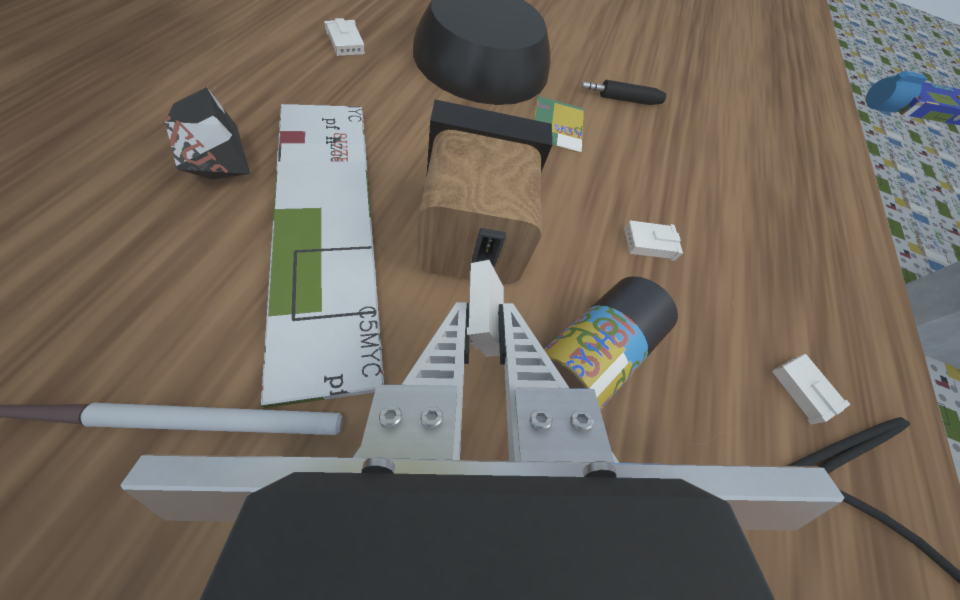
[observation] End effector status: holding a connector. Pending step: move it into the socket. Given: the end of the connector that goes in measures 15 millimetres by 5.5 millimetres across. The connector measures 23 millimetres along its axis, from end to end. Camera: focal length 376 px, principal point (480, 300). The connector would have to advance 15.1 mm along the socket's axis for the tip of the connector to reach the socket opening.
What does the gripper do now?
Tilt the connector's back end 3° to the left, pivoting on its tip. Roll it 28° clockwise, as seen from its back end. Shift the connector 0.0007 m to the left and 0.0090 m further from the camera. Then guide it straight in.

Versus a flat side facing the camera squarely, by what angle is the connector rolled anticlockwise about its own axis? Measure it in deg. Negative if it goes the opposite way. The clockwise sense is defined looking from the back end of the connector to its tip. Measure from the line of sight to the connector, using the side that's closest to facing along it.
18

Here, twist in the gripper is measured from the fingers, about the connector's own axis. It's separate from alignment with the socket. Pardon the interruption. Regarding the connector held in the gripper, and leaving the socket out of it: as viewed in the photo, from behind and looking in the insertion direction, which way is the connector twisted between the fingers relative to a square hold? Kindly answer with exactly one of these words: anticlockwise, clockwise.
anticlockwise

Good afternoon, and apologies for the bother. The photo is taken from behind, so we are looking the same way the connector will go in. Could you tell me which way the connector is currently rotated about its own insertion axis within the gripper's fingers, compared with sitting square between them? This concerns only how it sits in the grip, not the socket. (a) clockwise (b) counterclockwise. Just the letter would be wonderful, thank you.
b

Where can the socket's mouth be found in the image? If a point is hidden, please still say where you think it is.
(487, 251)

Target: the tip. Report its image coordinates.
(487, 274)

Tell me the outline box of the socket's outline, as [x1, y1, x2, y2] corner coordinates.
[475, 236, 501, 265]

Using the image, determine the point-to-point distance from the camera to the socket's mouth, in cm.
13.0 cm

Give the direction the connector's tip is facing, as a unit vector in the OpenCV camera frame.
[0.01, -0.87, 0.49]

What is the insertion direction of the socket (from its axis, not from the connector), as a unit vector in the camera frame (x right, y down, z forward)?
[0.07, -0.87, 0.49]

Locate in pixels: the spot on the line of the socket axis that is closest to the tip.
(484, 289)
